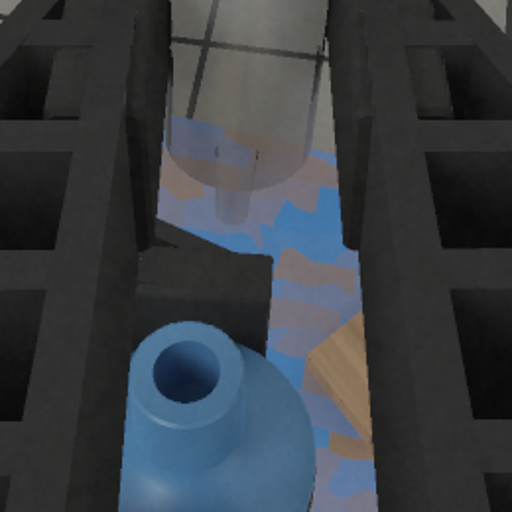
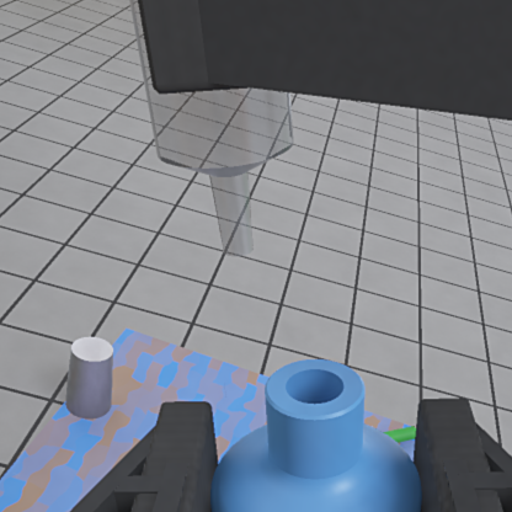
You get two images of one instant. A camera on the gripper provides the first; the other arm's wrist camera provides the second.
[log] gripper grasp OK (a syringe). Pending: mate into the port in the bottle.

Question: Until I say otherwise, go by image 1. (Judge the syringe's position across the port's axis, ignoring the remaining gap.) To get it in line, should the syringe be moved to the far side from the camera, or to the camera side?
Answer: To the camera side, 9.5 mm.
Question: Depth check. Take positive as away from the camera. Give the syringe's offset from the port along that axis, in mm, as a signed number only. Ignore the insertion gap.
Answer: +9.5
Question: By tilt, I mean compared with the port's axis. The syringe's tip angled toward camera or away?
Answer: toward
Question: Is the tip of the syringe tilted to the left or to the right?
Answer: The tip is tilted to the left.
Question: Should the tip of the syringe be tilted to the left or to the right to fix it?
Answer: The tip should be tilted to the right.
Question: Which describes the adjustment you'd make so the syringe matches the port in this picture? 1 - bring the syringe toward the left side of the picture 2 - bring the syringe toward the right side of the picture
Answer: 1
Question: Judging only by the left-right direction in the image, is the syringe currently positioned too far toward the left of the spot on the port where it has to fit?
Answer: No
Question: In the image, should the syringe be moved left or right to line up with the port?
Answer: Left
